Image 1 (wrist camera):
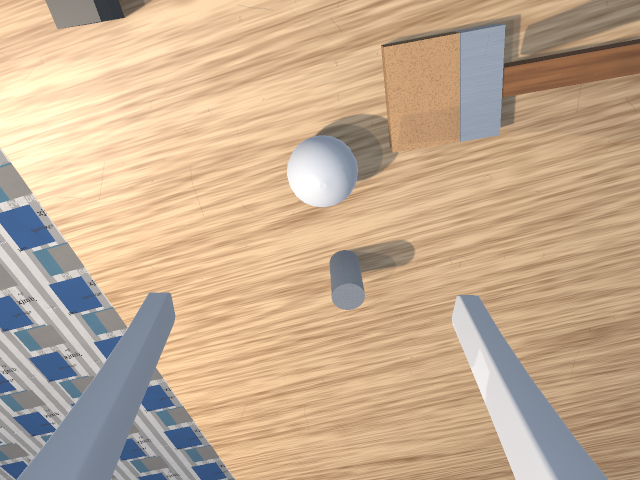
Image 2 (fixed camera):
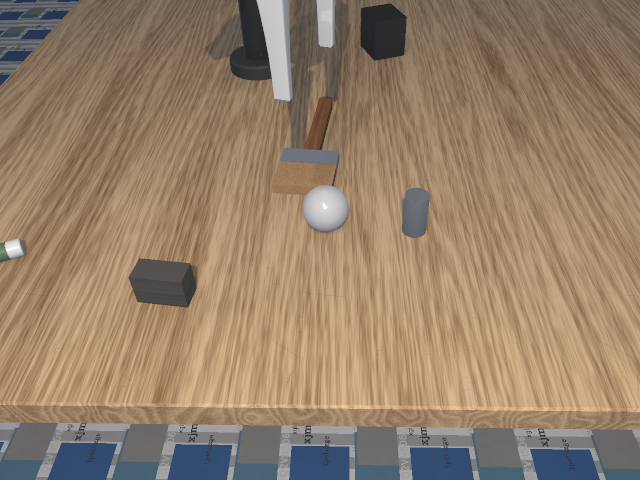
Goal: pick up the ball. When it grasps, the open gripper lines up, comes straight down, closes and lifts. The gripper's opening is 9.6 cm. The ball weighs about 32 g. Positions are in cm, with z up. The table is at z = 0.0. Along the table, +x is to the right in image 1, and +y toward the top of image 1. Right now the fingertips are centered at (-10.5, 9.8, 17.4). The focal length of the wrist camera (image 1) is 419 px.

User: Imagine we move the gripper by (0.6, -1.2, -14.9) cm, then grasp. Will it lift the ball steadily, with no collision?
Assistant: Yes

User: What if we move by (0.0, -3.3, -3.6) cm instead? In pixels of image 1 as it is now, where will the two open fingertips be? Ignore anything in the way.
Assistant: (209, 311) and (419, 313)

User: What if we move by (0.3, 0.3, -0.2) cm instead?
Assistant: (182, 294) and (461, 296)

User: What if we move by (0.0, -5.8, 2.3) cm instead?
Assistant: (183, 469) and (446, 468)

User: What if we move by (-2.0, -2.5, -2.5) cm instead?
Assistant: (152, 313) and (379, 314)

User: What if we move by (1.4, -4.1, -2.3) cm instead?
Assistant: (236, 344) and (454, 345)

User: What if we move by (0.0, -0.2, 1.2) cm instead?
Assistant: (163, 334) and (464, 336)

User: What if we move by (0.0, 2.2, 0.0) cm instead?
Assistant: (160, 248) and (465, 252)

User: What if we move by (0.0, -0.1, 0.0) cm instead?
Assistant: (174, 307) and (453, 309)
